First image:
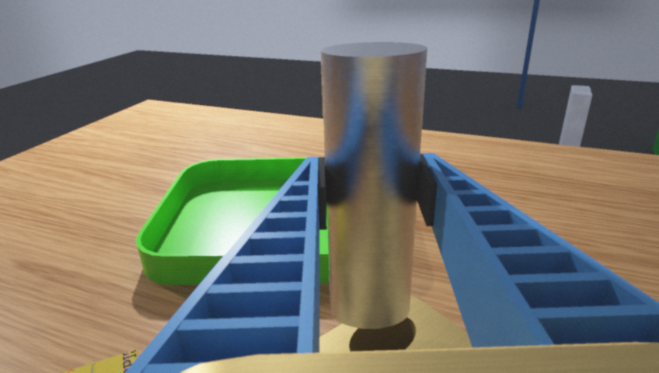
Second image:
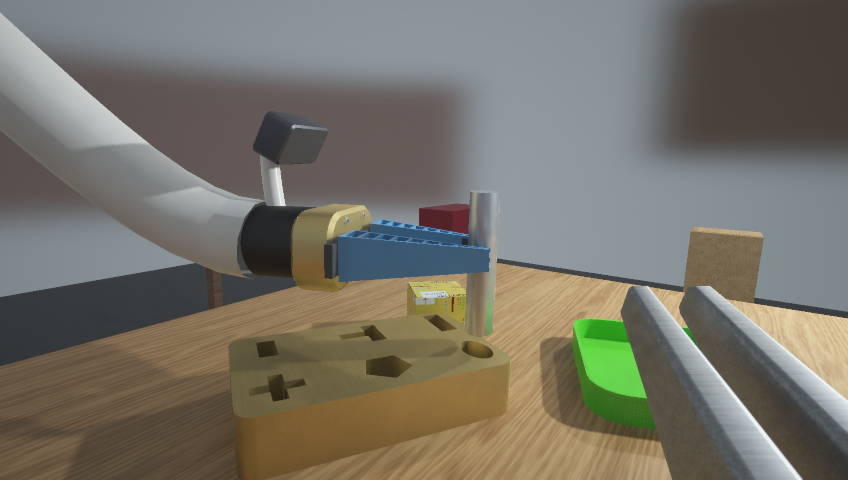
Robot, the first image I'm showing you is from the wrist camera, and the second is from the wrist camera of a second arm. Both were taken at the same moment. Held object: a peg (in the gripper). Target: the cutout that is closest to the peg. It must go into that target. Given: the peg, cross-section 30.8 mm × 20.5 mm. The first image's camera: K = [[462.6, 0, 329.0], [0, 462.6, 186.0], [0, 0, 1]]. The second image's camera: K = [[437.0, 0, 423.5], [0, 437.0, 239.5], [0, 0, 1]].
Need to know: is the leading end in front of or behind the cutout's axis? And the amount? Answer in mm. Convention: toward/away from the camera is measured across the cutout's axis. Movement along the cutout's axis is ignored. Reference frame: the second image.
behind, 5.2 mm

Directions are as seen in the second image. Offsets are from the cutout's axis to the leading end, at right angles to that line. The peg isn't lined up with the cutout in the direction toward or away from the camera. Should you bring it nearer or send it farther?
Nearer

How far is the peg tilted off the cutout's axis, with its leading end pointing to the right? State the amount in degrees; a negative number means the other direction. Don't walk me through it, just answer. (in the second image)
0

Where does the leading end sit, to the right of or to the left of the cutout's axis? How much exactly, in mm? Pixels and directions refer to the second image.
right, 1.4 mm

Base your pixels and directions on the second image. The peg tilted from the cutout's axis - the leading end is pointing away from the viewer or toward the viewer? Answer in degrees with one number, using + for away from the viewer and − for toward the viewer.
0

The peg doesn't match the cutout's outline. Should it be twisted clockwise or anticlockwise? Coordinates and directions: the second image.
anticlockwise

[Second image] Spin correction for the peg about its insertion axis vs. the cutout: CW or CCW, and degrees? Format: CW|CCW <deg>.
CCW 37
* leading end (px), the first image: (369, 309)
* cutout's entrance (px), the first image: (383, 336)
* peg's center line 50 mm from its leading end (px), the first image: (371, 197)
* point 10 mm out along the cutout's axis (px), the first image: (383, 317)
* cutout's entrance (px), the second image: (476, 349)
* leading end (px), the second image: (478, 328)
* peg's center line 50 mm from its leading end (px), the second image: (482, 261)
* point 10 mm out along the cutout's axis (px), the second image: (476, 336)
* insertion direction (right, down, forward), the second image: [-0.02, 0.98, 0.17]
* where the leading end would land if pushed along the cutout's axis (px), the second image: (478, 346)
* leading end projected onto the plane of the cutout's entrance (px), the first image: (369, 335)

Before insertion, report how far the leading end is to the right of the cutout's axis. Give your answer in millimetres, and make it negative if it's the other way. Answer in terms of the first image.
-5.4

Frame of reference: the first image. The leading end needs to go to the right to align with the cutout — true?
yes
